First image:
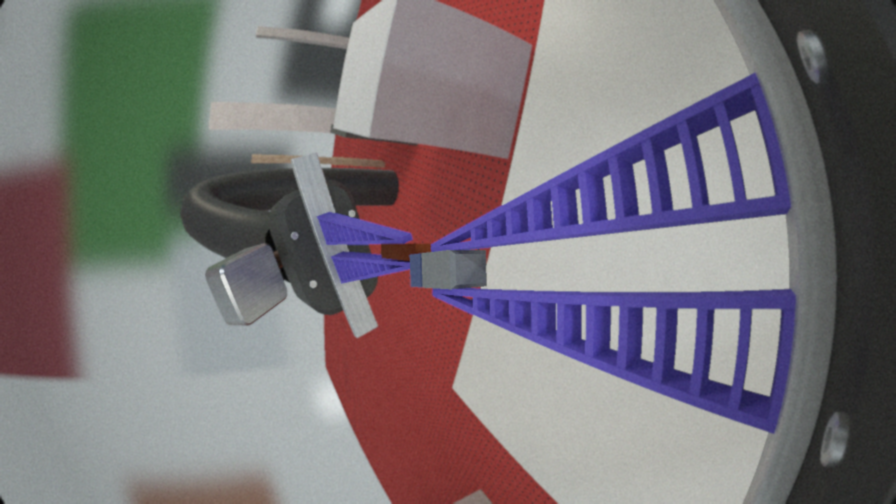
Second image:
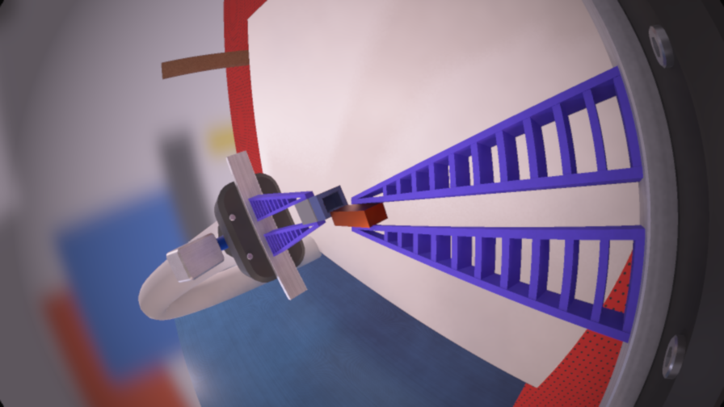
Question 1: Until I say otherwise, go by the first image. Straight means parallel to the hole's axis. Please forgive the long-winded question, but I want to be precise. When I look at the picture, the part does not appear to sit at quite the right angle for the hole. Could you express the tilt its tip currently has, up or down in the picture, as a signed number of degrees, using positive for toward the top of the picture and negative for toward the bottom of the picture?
-5°
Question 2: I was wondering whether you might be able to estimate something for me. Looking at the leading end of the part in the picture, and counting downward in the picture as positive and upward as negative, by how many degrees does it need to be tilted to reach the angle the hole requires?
-5°
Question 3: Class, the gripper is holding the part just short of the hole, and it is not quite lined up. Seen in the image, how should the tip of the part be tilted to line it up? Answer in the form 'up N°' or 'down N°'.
up 5°
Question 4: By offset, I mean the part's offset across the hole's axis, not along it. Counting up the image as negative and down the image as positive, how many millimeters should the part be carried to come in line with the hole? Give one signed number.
+7 mm
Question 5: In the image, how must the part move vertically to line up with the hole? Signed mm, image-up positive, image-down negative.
-7 mm
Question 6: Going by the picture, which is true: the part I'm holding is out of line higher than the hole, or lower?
higher
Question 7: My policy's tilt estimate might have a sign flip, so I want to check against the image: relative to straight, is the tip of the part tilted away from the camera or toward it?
The tip is tilted away from the camera.
